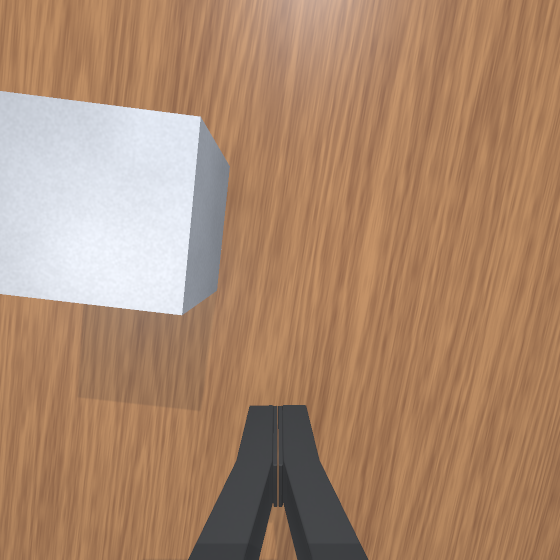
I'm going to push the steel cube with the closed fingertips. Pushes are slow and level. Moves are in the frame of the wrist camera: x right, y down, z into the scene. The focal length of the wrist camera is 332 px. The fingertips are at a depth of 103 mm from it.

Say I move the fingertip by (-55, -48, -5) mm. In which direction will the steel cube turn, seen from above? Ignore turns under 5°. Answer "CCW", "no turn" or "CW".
CW
